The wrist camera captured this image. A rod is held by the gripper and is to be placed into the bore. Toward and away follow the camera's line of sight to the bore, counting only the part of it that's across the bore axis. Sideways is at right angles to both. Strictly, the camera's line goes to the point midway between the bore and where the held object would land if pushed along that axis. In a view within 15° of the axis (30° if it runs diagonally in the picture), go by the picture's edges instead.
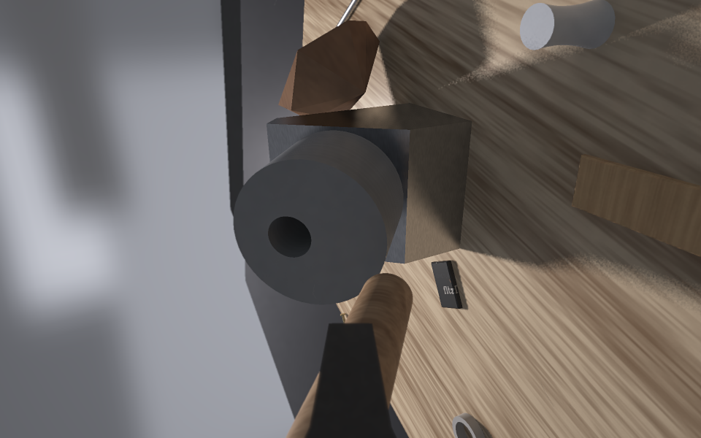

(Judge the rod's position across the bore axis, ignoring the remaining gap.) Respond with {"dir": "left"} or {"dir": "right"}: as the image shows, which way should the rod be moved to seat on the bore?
{"dir": "left"}
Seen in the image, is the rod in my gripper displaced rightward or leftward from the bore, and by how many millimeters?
Rightward, 41.3 mm
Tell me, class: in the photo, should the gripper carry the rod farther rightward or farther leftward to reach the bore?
It should carry it farther leftward.
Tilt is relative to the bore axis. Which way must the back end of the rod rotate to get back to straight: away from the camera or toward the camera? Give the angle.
Away from the camera, 10°
